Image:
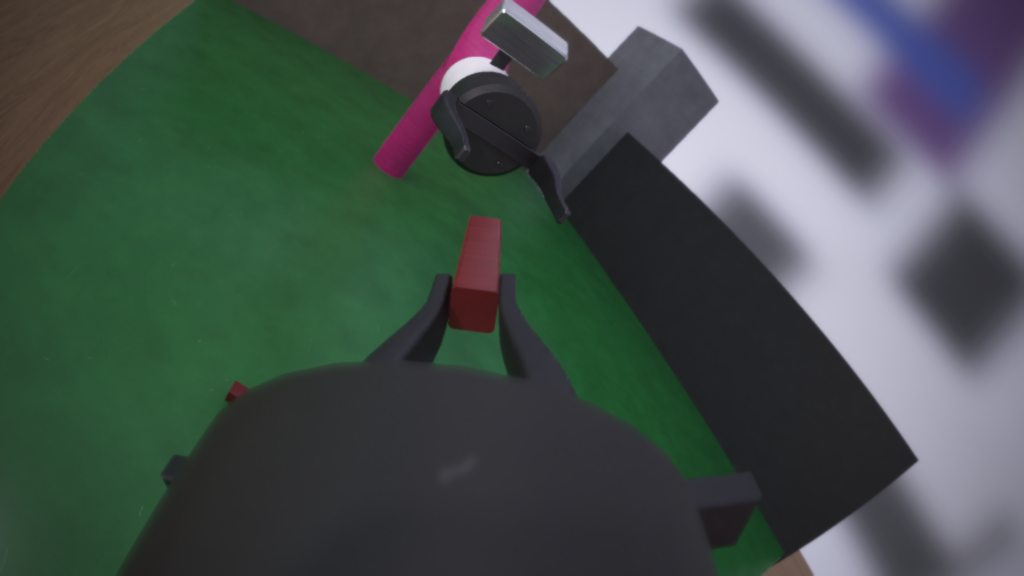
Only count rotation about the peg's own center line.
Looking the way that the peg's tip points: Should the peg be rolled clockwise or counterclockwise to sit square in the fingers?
counterclockwise
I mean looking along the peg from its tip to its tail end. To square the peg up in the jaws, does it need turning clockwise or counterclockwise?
clockwise
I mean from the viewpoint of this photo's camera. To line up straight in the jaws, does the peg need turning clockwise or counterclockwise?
counterclockwise
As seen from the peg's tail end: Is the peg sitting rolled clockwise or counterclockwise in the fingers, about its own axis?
clockwise
